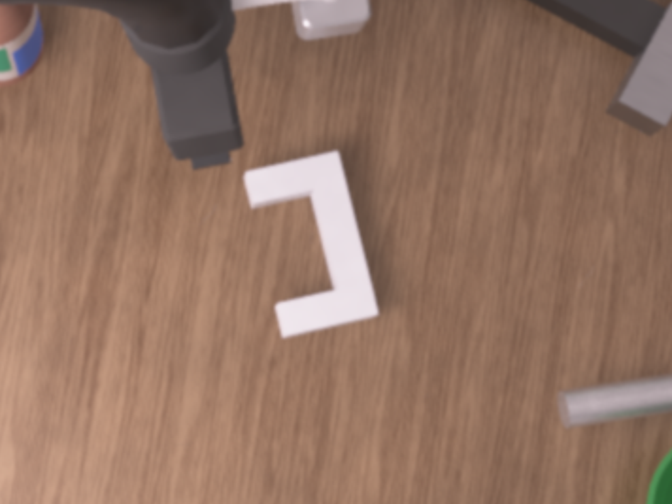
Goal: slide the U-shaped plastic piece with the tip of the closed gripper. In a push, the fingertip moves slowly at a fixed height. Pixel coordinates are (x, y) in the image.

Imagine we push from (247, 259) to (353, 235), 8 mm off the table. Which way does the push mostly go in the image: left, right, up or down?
right

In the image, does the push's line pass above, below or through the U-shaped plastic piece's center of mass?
Through it

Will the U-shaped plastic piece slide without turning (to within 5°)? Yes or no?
Yes
